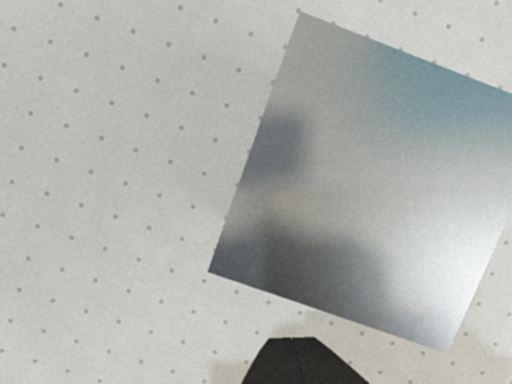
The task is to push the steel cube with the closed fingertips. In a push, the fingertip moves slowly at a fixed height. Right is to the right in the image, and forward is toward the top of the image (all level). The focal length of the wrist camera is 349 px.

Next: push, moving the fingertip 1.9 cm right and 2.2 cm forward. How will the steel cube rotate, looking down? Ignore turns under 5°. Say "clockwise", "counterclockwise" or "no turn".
counterclockwise

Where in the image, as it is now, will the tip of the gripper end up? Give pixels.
(366, 282)
